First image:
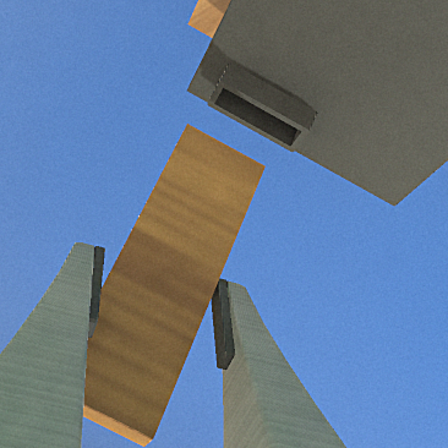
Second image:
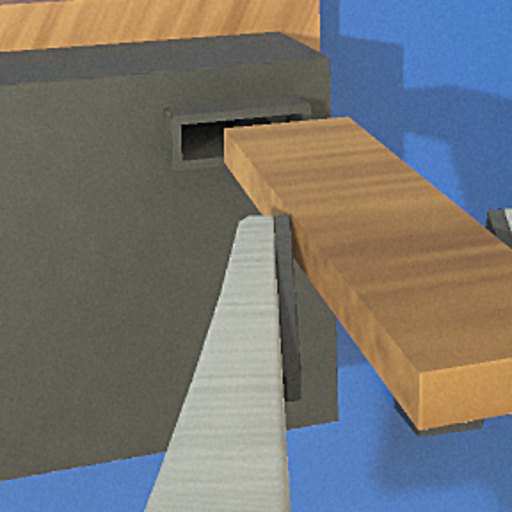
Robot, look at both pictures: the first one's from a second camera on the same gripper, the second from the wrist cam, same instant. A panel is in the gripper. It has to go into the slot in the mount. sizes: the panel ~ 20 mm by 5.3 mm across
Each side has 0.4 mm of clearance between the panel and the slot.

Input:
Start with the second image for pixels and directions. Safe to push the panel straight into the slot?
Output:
No. Tilt the panel's back end 4 degrees toward the top of the picture, pivoting on its tip. Shift the panel 3.6 mm left and 2.4 mm toward the bottom of the picture. Then push it straight in.
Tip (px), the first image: [222, 151]
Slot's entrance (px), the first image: [257, 117]
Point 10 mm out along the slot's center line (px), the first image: [243, 147]
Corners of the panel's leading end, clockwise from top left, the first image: [187, 122], [265, 165], [256, 179], [179, 137]
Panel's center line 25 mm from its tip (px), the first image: [185, 231]
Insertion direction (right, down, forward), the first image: [0.38, -0.79, 0.47]
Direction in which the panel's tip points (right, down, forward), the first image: [0.36, -0.77, 0.53]
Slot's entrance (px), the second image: [243, 136]
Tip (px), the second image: [286, 138]
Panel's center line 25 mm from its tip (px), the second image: [344, 198]
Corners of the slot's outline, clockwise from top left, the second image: [180, 124], [302, 113], [303, 148], [182, 161]
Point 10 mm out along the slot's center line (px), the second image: [260, 152]
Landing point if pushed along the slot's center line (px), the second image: [264, 120]
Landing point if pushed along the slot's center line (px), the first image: [239, 115]
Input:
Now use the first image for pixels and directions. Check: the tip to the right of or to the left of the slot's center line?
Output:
Left
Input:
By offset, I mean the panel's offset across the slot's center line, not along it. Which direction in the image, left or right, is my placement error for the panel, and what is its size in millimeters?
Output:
Left, 3.9 mm
